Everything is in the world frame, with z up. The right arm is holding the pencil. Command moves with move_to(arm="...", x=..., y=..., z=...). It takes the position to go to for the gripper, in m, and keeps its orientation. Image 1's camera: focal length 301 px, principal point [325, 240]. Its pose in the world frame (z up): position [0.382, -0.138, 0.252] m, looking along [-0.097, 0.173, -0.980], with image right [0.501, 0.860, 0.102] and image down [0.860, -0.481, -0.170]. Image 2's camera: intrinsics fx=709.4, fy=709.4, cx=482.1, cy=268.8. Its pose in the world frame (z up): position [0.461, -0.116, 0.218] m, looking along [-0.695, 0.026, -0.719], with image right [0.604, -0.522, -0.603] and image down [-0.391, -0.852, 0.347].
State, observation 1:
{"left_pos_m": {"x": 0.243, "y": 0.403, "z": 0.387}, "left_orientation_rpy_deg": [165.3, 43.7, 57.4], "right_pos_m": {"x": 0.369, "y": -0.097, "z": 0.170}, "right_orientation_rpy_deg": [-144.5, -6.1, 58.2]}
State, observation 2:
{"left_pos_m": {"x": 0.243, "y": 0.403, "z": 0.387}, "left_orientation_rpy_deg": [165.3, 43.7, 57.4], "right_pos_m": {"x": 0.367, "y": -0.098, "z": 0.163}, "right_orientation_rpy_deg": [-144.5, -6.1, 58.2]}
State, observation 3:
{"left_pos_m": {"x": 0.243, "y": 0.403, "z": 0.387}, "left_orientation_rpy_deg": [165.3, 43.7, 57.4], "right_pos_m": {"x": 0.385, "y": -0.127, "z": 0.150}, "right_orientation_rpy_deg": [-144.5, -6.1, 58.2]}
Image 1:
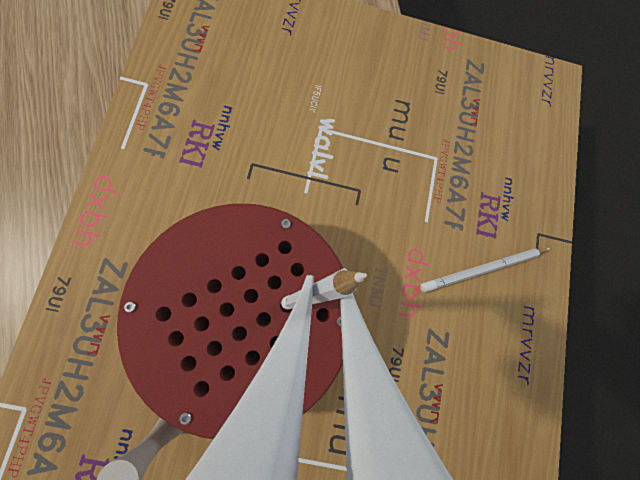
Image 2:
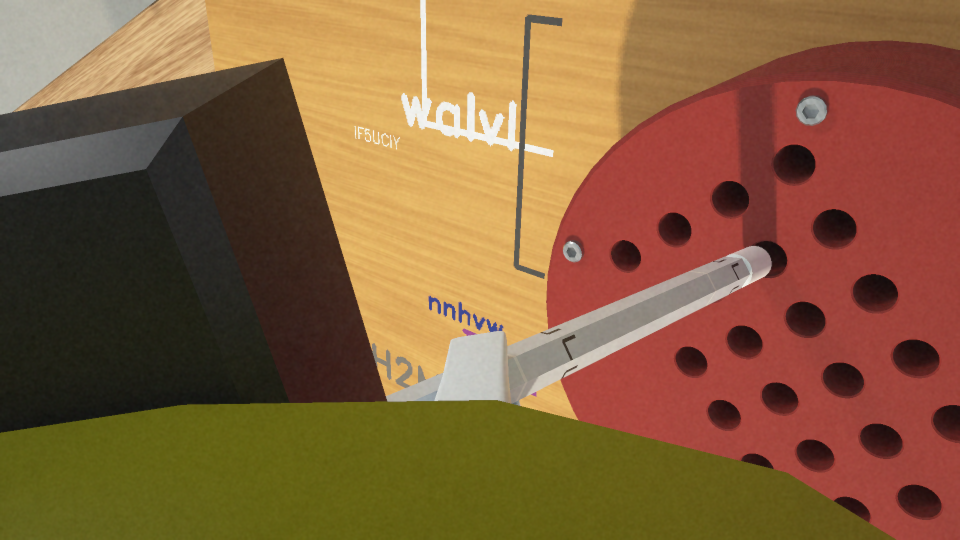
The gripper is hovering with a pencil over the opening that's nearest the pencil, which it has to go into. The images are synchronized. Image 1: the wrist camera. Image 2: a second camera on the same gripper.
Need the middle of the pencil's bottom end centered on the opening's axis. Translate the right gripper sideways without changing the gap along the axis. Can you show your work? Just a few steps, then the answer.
Now at {"x": 0.385, "y": -0.127, "z": 0.150}
Move by {"x": 0.001, "y": -0.001, "z": 0.000}
x: 0.385 + 0.001 = 0.386
y: -0.127 - 0.001 = -0.128
z: 0.150 + 0.000 = 0.150
Answer: move_to(arm="right", x=0.386, y=-0.128, z=0.150)

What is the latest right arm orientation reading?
[-144.5, -6.1, 58.2]

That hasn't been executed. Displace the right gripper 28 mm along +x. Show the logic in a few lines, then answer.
Now at {"x": 0.385, "y": -0.127, "z": 0.150}
Move by {"x": 0.028, "y": 0.000, "z": 0.000}
x: 0.385 + 0.028 = 0.413
y: -0.127 + 0.000 = -0.127
z: 0.150 + 0.000 = 0.150
Answer: move_to(arm="right", x=0.413, y=-0.127, z=0.150)
